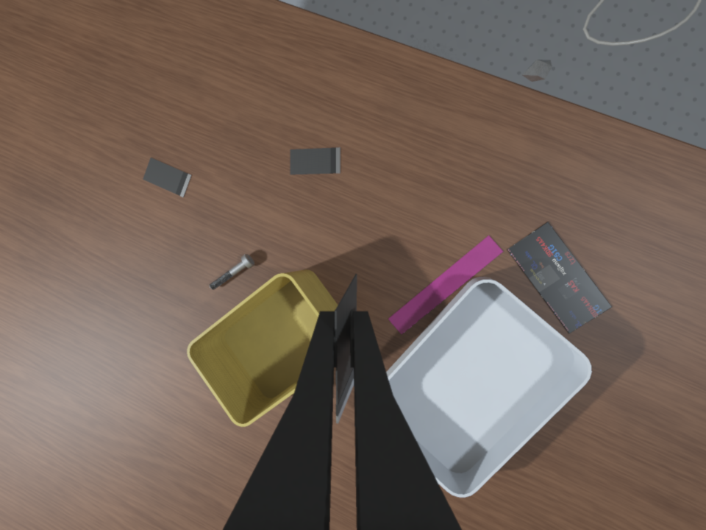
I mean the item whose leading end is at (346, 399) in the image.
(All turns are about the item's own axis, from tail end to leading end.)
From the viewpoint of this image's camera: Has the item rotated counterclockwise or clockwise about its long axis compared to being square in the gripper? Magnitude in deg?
16.7° clockwise

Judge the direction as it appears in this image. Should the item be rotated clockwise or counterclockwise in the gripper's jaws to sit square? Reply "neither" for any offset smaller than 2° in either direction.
counterclockwise
